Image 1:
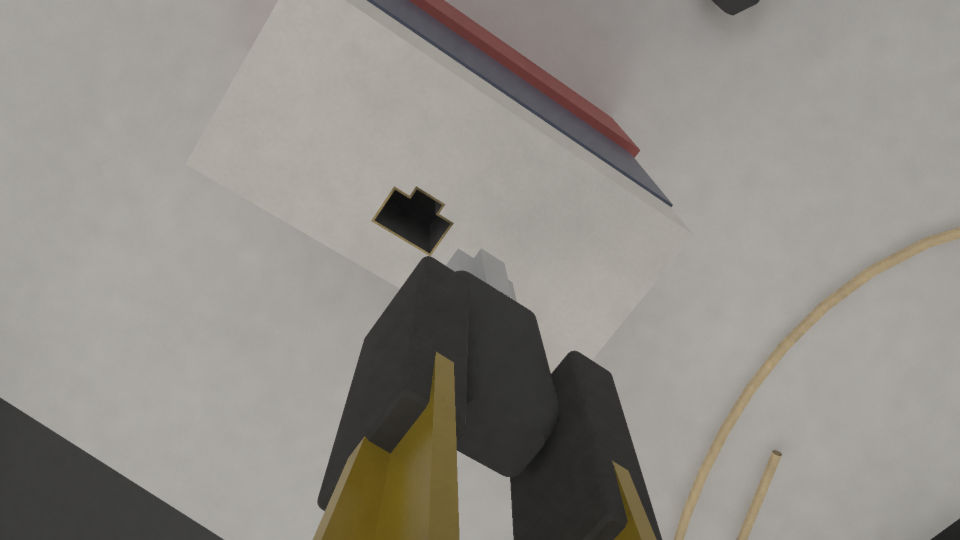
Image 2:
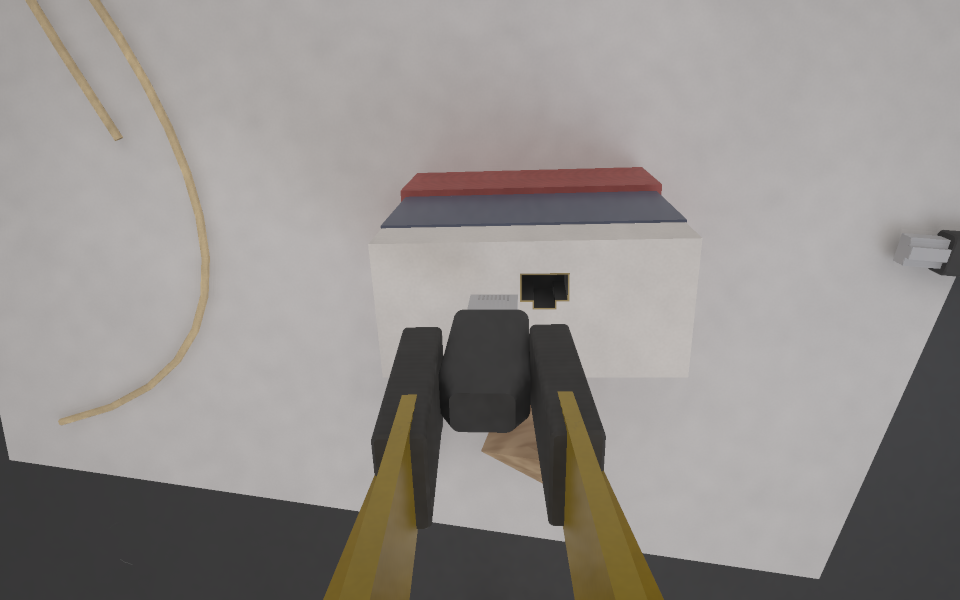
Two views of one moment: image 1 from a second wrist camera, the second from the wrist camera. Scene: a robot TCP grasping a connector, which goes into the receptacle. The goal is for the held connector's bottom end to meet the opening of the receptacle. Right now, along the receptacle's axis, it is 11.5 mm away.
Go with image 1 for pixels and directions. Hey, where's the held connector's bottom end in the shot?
(474, 279)
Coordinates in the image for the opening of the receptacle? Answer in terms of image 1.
(412, 222)
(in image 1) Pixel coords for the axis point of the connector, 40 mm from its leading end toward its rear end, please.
(489, 401)
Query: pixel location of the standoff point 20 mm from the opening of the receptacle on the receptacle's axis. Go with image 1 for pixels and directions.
(410, 264)
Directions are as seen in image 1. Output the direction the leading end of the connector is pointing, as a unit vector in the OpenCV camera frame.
[-0.06, -0.39, 0.92]
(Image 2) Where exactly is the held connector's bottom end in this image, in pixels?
(494, 306)
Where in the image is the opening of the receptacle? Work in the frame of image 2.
(544, 287)
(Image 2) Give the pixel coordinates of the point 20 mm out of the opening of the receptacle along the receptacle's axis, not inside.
(547, 317)
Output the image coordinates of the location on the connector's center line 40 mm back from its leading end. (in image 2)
(485, 388)
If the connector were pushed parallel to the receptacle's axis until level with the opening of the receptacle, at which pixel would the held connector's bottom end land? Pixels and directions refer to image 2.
(496, 290)
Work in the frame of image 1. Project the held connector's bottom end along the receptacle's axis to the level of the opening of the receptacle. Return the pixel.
(471, 254)
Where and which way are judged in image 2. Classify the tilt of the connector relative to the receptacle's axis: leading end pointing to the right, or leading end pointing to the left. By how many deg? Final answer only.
0°
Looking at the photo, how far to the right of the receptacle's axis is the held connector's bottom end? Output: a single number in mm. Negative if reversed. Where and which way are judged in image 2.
-12.8
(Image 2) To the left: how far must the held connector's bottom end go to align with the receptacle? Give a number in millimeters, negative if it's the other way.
-12.8
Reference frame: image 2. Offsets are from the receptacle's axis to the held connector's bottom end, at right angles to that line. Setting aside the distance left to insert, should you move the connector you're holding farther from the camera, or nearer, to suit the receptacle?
Nearer
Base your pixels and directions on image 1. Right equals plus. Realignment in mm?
-10.7 mm
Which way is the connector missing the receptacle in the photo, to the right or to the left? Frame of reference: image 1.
It's missing it to the right.
